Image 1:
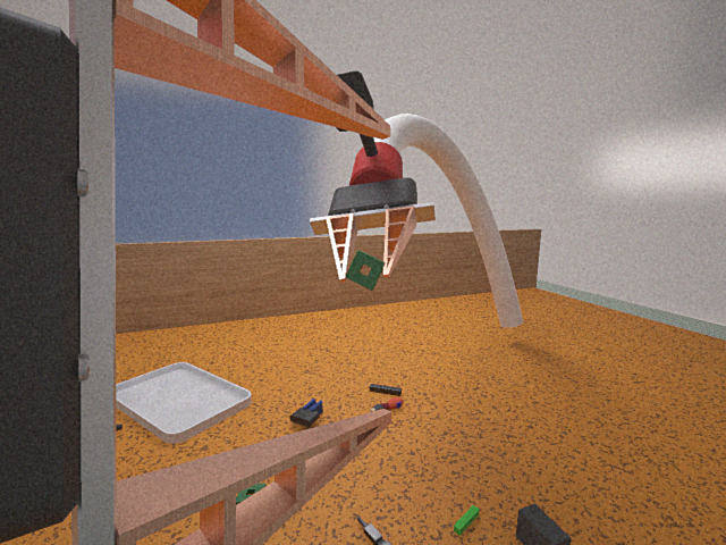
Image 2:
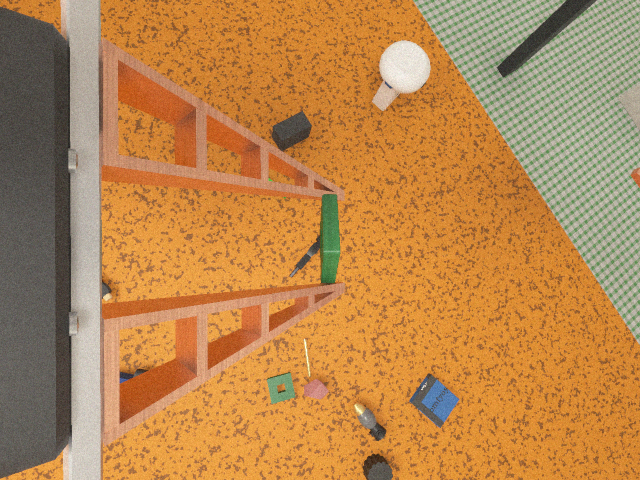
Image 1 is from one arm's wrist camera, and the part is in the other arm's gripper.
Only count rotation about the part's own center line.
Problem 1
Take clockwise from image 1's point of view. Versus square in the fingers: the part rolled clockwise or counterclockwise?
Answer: Clockwise

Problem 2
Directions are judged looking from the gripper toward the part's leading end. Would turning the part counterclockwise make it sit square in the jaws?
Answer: No

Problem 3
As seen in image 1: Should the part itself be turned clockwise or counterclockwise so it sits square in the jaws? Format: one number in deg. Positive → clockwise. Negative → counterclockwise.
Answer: -32

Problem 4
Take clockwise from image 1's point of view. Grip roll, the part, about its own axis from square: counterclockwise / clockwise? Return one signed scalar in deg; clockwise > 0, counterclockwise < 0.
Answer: 32
